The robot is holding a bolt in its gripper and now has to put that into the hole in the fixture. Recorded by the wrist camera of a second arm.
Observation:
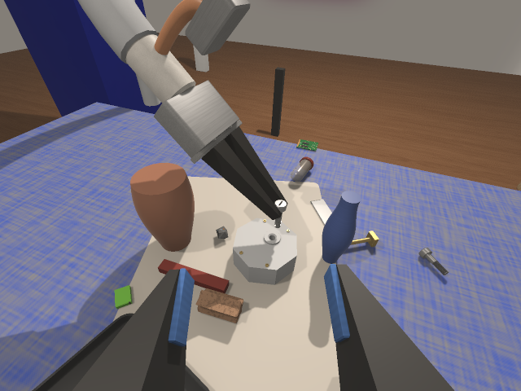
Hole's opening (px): (272, 236)
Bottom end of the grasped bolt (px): (277, 226)
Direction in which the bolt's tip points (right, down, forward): [-0.06, 0.79, 0.61]
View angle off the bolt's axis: 46°
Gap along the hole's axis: 12.8 mm
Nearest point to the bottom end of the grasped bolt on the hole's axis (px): (272, 230)
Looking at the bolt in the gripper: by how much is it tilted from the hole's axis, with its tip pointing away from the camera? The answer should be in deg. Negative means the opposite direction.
-3
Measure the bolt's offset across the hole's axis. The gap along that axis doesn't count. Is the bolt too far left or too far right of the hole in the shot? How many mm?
Right, 5.1 mm
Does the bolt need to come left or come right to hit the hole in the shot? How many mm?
Left, 5.1 mm
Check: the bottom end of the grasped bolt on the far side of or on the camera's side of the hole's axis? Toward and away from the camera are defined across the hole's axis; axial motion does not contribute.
Far side
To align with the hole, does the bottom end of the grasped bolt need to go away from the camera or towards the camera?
Towards
